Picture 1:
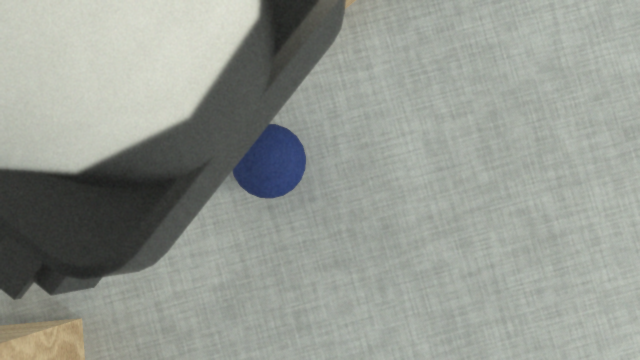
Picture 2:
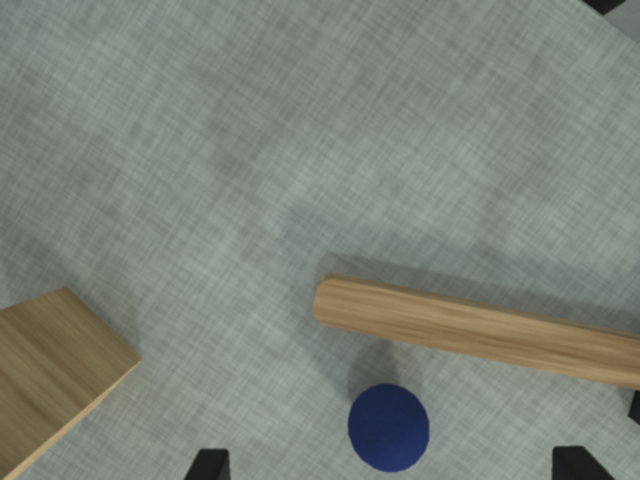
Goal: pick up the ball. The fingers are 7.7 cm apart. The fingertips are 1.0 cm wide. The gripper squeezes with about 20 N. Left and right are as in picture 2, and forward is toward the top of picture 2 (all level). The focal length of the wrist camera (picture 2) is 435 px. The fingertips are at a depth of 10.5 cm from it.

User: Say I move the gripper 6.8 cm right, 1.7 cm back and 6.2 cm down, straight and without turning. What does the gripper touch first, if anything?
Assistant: The ball

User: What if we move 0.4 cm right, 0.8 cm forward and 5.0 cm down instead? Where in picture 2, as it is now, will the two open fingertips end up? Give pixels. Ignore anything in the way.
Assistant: [276, 361] and [494, 357]

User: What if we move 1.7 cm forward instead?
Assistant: [229, 406] and [555, 402]

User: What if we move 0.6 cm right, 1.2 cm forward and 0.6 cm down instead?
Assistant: [258, 413] and [565, 410]
